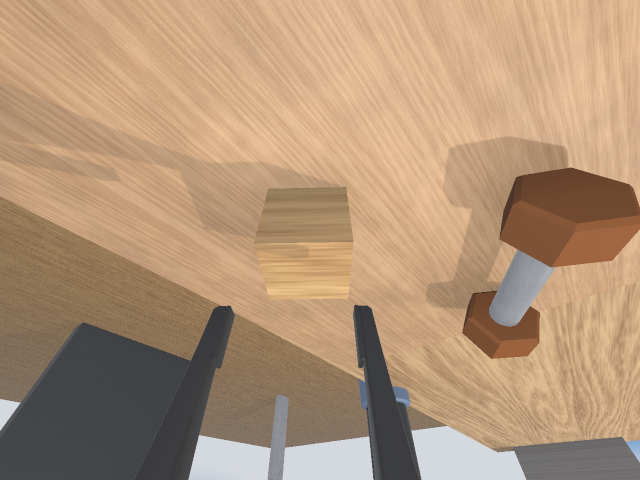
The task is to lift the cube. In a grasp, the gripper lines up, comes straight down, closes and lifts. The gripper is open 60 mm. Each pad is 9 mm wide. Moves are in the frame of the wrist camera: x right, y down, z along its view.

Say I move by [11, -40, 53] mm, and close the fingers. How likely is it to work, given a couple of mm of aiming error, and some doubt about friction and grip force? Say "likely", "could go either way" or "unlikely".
unlikely

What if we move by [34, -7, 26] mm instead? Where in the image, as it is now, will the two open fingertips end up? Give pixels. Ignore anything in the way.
[304, 286] and [405, 286]

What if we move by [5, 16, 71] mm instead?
[270, 305] and [348, 305]
